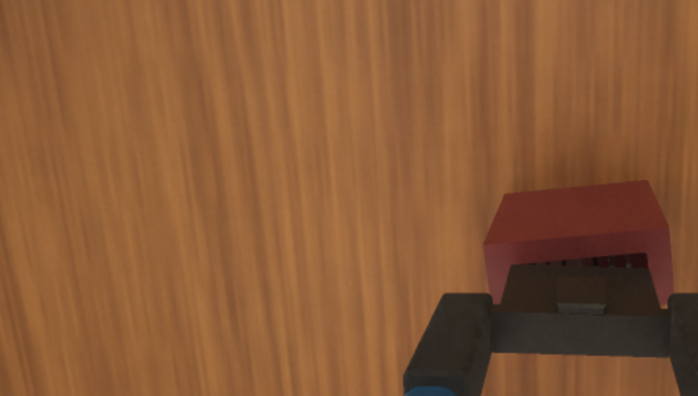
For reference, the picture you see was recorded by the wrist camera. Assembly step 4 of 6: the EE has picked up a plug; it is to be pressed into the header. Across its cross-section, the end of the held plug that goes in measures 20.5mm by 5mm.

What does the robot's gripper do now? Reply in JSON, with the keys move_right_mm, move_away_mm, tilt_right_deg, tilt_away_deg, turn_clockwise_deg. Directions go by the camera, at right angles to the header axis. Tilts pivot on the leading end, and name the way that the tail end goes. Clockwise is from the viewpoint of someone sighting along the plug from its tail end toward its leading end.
{"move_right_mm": 0.1, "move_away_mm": -0.1, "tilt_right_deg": 0, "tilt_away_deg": 0, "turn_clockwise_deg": -8}
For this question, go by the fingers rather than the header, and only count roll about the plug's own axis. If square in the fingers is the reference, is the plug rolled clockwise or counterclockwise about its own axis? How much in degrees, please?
clockwise, 2 degrees
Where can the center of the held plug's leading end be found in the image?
[579, 281]
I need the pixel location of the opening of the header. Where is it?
[579, 274]
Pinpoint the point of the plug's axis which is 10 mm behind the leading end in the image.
[580, 315]
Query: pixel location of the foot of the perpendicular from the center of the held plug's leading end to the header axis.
[579, 280]
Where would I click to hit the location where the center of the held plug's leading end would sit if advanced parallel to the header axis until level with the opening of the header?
[579, 275]
